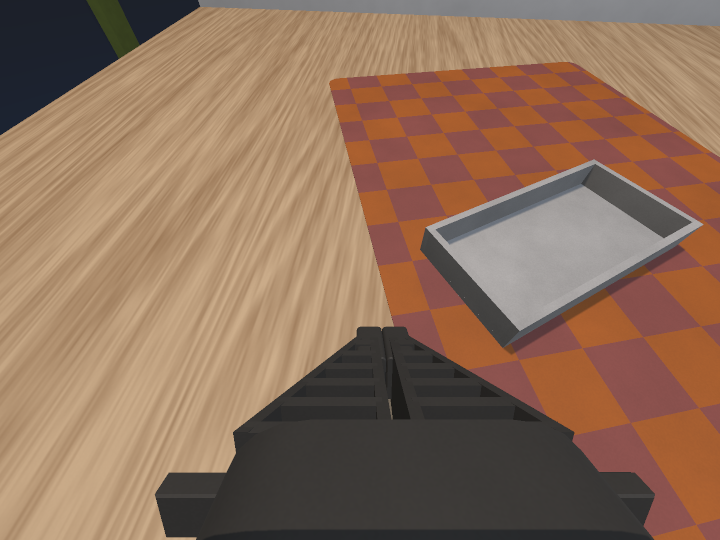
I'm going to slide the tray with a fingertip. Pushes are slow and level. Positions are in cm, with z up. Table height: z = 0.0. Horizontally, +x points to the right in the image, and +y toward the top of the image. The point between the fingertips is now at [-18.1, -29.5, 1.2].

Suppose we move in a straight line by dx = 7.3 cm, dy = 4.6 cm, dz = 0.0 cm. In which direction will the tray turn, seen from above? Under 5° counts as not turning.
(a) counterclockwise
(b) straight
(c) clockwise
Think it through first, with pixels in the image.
The push goes from [381, 344] to [511, 264].
In the image, it goes mostly right.
The center of mass is at [553, 241]. Projected to the push's height, it's at [558, 234].
The push's line passes through the center of mass.
Pushing right, through the center of mass, slides it with almost no turn.
Answer: b

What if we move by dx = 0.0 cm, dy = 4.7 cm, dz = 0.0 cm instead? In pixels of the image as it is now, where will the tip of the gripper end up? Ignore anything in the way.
[377, 263]

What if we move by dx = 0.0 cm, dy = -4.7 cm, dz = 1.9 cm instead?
[391, 463]
